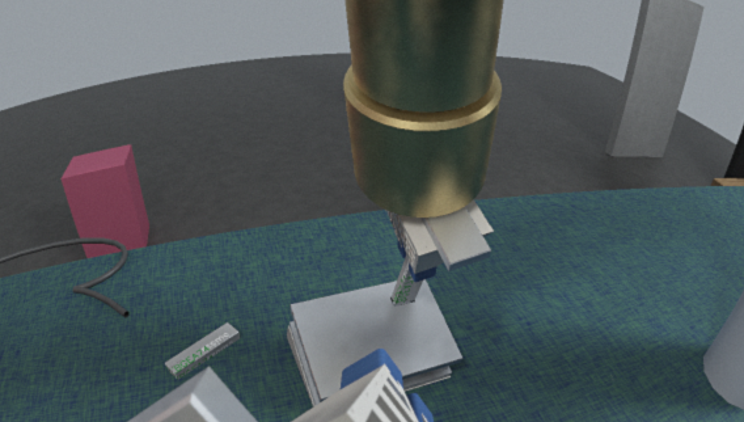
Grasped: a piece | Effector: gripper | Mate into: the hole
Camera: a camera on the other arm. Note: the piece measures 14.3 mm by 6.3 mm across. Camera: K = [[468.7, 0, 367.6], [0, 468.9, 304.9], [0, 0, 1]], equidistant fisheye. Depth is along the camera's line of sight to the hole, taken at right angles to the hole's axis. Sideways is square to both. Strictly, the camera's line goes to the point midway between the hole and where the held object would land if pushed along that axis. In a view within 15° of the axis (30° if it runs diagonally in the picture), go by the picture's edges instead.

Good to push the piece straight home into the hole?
Yes. It's lined up and straight, so guide it straight in.
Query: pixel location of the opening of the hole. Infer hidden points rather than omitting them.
[402, 299]
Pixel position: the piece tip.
[403, 298]
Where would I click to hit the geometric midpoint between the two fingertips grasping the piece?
[416, 260]
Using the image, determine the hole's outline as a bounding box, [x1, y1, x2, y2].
[390, 292, 414, 306]
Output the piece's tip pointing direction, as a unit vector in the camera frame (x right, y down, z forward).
[-0.15, 0.52, 0.84]
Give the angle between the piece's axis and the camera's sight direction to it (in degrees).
34.8°
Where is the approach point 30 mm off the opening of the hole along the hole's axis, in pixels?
[413, 273]
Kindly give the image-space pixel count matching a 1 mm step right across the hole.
1.5
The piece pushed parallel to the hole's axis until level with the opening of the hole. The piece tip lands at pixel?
[402, 299]
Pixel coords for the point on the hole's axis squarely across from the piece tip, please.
[403, 298]
